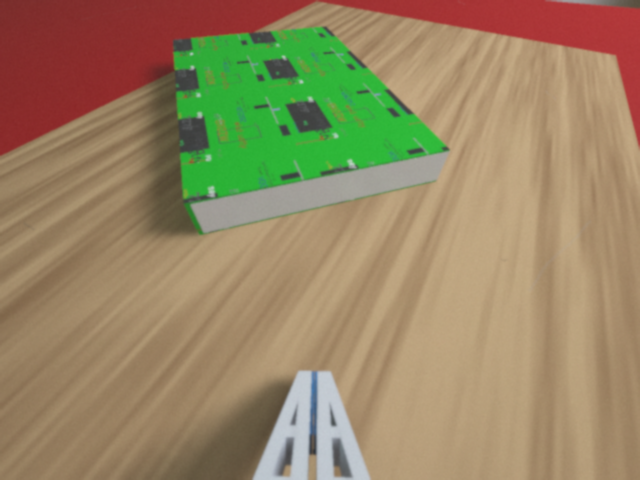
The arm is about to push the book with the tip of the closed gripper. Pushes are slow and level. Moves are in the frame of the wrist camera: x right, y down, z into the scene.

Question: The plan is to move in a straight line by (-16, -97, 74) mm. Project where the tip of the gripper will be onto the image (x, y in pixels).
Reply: (288, 143)

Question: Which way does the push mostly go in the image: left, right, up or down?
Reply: up

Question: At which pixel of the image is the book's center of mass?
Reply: (282, 98)

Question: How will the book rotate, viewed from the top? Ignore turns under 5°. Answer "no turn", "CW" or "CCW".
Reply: no turn

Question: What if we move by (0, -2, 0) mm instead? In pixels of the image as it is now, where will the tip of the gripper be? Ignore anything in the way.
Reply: (314, 374)

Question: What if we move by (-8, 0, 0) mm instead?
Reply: (288, 379)
